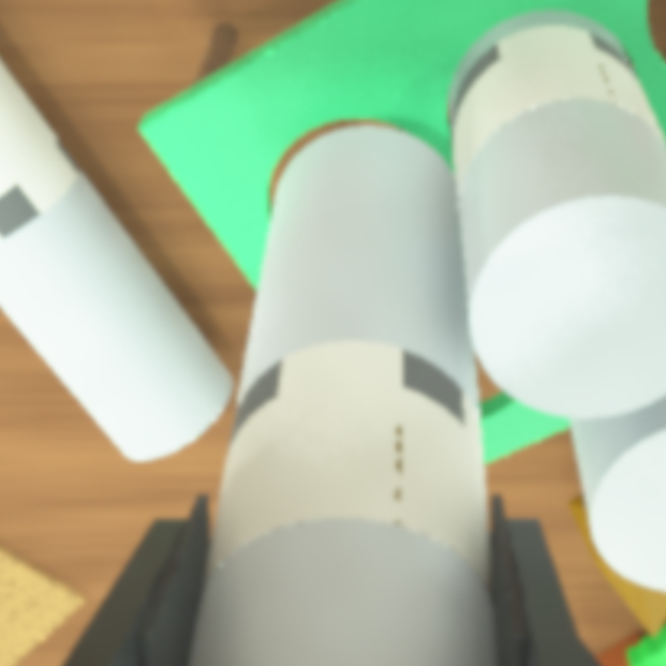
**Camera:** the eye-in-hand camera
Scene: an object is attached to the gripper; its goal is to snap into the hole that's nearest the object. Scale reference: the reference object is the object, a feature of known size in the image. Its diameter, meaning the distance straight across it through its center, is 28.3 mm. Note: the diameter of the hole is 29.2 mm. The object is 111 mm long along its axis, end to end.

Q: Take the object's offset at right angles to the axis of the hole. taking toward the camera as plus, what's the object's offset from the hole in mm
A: +4.4 mm
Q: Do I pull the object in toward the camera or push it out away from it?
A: Push it out away from the camera, 4.4 mm.
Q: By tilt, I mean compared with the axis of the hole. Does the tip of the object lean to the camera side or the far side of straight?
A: It leans to the camera side, by 2°.
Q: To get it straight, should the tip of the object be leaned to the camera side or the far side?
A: Lean it 2° to the far side.
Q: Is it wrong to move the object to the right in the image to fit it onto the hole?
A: Yes
